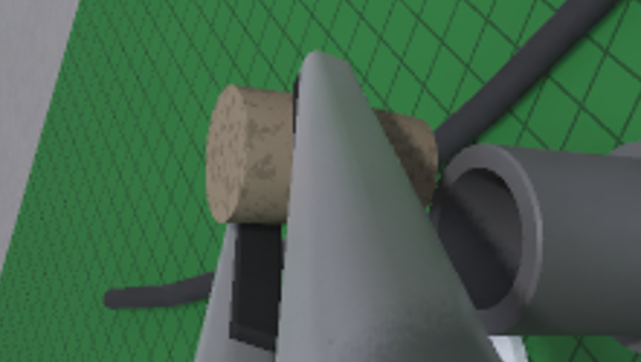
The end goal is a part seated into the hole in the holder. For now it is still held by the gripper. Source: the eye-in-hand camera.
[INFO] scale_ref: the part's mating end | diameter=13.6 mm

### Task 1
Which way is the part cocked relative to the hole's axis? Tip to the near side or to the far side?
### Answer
Near side

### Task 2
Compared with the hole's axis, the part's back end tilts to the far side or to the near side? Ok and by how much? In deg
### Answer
7° to the far side

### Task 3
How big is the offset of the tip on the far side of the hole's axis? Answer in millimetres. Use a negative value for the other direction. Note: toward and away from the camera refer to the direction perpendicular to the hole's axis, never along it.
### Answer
10

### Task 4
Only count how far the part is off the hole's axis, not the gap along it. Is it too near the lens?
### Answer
No

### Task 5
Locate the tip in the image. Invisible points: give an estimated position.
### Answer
(415, 166)

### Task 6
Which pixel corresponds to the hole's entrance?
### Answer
(477, 237)

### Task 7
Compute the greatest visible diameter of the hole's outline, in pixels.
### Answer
142

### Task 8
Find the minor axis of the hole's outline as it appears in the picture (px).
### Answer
85

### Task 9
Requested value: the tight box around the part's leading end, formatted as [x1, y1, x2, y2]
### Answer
[394, 118, 437, 216]

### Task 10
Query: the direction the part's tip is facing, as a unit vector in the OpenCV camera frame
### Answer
[0.93, 0.13, 0.33]

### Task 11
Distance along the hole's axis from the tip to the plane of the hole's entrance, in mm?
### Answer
2 mm

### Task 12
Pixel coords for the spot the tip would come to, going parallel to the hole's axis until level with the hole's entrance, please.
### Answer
(426, 167)
